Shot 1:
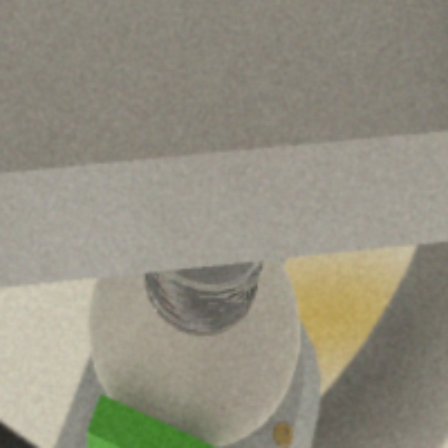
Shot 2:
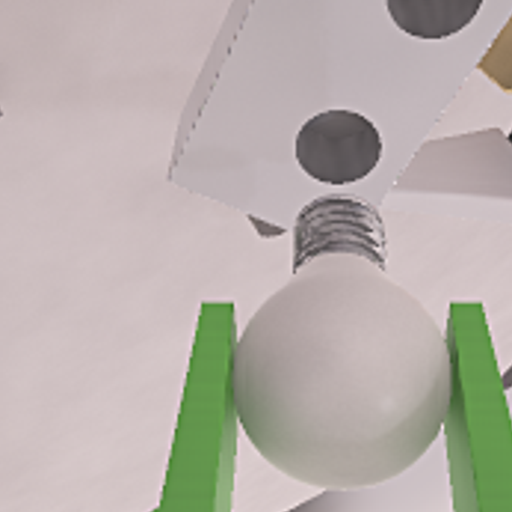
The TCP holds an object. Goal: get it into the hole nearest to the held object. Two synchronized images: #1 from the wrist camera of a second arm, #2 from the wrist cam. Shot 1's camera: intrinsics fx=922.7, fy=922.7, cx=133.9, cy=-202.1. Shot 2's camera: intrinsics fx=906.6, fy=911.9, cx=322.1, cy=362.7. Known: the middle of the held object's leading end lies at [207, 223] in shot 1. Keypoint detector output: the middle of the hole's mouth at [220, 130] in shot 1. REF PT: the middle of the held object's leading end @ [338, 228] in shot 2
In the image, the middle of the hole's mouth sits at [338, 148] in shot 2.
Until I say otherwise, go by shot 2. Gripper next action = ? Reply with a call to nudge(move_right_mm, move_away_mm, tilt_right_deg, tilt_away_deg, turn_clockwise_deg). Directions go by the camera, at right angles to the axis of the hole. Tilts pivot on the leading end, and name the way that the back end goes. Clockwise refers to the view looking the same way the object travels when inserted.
nudge(0.1, -0.1, 0, 0, 0)
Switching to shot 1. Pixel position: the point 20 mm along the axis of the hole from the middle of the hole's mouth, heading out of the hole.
[209, 205]
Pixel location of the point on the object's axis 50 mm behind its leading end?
[189, 347]
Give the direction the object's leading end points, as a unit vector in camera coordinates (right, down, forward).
[0.01, -0.74, -0.68]
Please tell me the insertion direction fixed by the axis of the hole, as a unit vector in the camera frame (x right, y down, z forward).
[0.01, -0.73, -0.68]
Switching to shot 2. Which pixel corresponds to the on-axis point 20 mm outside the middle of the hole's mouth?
[338, 208]
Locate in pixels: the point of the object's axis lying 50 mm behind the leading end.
[343, 443]
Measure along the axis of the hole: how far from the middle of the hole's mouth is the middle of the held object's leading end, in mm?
25.8 mm
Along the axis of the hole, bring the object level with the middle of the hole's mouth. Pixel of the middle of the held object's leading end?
[337, 148]
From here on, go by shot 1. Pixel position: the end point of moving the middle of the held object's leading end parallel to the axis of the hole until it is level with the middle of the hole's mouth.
[220, 130]
